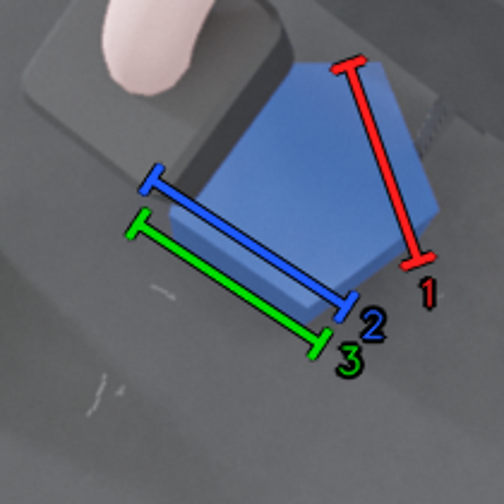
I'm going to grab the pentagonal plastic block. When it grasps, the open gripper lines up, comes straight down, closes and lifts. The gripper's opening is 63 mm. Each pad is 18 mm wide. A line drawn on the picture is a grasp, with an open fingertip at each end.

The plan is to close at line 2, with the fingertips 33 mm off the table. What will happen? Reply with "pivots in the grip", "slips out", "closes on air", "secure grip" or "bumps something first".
closes on air
